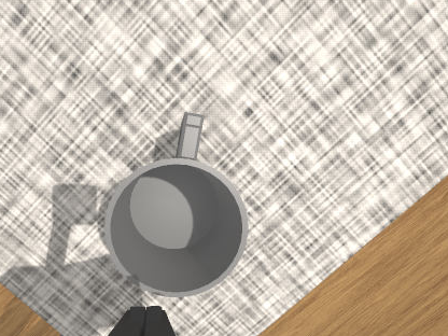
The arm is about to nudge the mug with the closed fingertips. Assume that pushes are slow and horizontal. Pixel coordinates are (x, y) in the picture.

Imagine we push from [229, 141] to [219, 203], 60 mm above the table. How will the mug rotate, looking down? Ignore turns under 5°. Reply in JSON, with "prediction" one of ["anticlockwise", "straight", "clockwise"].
{"prediction": "clockwise"}
